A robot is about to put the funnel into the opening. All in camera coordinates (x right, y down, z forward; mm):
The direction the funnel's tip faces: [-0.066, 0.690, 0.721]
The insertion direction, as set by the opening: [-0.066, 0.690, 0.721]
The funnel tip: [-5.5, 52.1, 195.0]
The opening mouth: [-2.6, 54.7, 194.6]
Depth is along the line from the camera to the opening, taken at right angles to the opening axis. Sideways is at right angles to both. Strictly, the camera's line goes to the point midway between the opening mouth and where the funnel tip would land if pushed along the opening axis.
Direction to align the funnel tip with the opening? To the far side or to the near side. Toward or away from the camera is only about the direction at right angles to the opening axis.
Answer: Near side
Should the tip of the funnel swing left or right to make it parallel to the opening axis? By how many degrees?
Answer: 0.0°
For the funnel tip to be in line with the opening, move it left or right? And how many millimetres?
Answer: Right, 3 mm
